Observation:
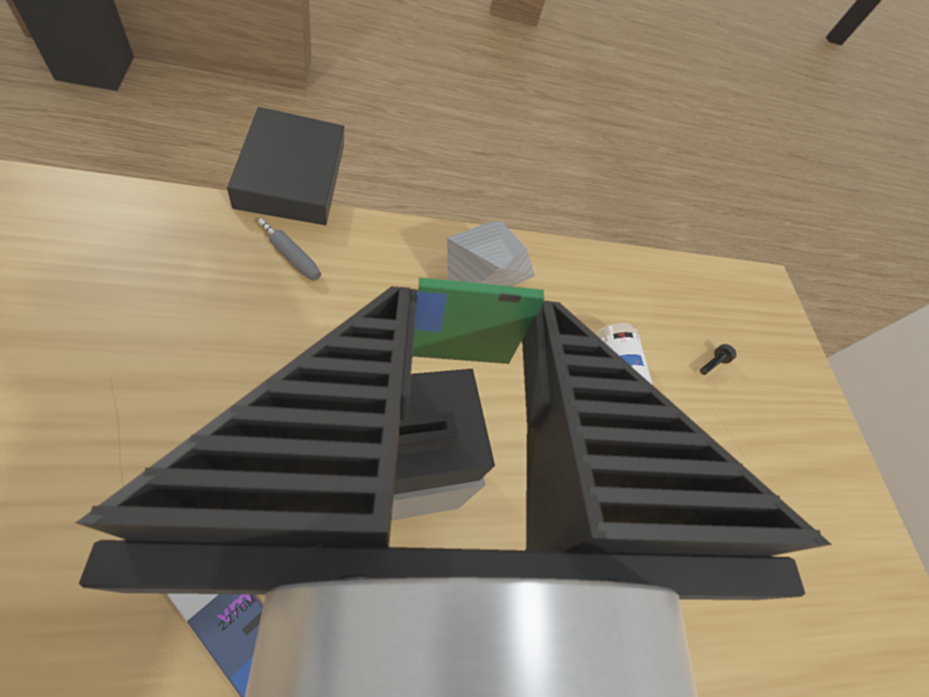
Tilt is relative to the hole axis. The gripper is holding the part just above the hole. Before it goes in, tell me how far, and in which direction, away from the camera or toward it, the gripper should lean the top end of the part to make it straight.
6 degrees, away from the camera
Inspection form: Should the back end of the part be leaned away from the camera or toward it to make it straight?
The back end should be leaned 6° away from the camera.
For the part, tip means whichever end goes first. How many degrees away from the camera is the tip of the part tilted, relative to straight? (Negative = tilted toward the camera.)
6°
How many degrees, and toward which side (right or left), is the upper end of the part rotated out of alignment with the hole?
4° to the left
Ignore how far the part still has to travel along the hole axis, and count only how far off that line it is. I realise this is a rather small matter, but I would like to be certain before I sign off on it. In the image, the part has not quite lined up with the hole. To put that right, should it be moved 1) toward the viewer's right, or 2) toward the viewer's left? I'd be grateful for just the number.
2
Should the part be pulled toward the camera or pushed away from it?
pulled
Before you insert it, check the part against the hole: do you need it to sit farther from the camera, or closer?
Closer
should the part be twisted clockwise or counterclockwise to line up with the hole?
counterclockwise
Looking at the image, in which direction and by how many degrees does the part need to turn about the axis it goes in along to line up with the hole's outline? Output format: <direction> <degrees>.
counterclockwise 12
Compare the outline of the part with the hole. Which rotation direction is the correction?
Counterclockwise
